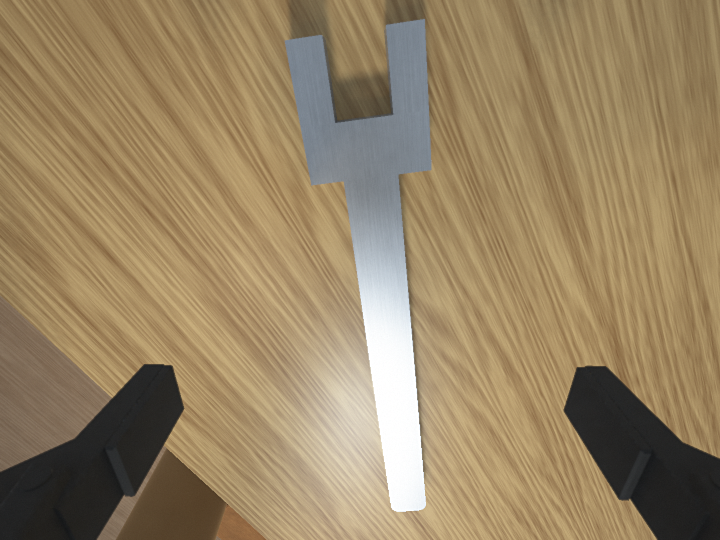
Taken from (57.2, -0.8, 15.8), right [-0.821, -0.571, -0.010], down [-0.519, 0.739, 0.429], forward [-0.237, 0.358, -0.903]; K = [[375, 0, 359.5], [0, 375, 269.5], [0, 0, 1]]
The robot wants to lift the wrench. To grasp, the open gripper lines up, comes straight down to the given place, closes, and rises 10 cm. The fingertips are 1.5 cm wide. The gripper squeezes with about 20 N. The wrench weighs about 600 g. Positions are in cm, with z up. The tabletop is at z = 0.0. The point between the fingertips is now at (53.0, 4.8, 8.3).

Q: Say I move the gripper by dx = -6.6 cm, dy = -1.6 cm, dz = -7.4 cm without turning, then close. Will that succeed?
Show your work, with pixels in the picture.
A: Open fingertips: (395, 315) and (615, 316)
Their height above the table: 0.9 cm
Way in: a finger hits the wrench at (396, 305).
Answer: No.
